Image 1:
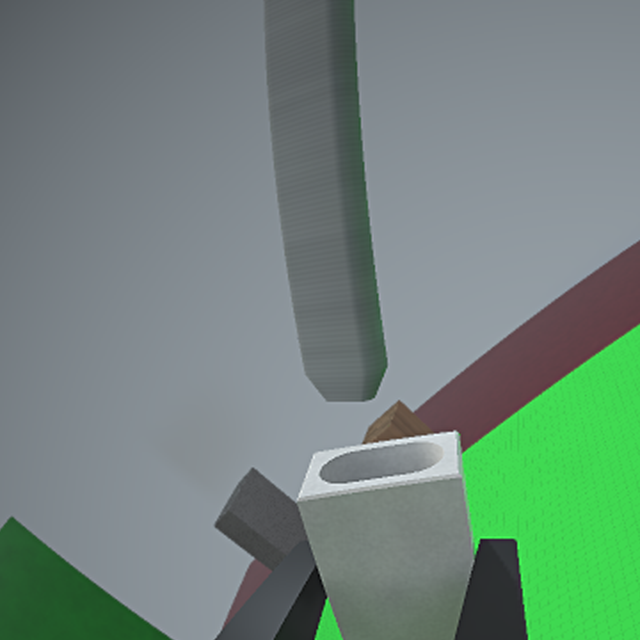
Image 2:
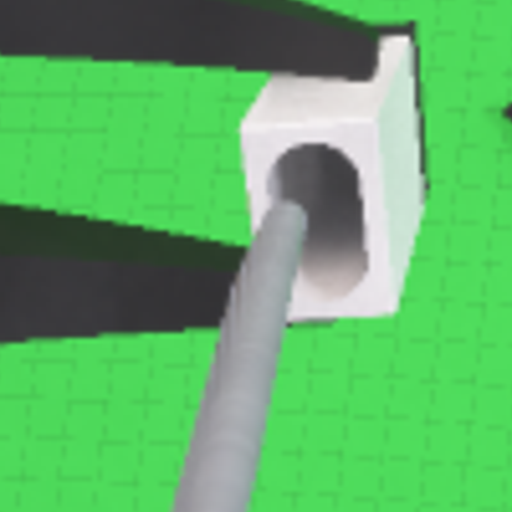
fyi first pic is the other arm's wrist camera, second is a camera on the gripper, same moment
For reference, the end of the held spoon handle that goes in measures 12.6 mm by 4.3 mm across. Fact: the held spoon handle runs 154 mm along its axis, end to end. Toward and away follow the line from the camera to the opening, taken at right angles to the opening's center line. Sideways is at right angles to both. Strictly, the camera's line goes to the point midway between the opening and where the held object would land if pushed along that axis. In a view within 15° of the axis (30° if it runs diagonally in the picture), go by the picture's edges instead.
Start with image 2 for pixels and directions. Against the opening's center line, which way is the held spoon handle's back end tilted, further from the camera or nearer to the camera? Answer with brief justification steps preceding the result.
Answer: If it were straight, the held spoon handle would be seen about 22° from end-on
It's seen about 21° from end-on
Its back end leans 22 - 21 = 1° nearer to the camera, so its leading end points further from the camera
So: Nearer
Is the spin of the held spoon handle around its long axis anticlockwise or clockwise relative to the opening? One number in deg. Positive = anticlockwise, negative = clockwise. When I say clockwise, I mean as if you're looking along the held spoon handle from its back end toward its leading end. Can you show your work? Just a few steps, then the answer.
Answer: Across its leading end, its midline runs from [259, 240] to [284, 249]
Matched to the opening, that would run from [259, 246] to [284, 243]
So it's rolled about 29° clockwise
So: -29
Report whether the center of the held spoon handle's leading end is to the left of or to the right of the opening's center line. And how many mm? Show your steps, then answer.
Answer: Leading end at [271, 245], opening at [317, 223]
Gap along the axis ≈ 11.1 mm
Pushed straight in, it lands at [289, 208]
Its miss has a component of 32.3 px to the left
Scale that way ≈ 9.44 px/mm
Offset = 32.3 / 9.44 = 3.4 mm
So: 3.4 mm left
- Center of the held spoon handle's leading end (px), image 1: [350, 398]
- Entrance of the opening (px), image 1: [381, 461]
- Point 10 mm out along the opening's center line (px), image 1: [368, 396]
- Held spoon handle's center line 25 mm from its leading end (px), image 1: [321, 206]
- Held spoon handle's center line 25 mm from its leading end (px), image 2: [247, 341]
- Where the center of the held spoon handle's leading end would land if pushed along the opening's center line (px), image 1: [366, 473]
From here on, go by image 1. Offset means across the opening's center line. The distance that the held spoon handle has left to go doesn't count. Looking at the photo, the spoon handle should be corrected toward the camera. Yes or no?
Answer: No
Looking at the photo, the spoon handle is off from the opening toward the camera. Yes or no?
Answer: Yes
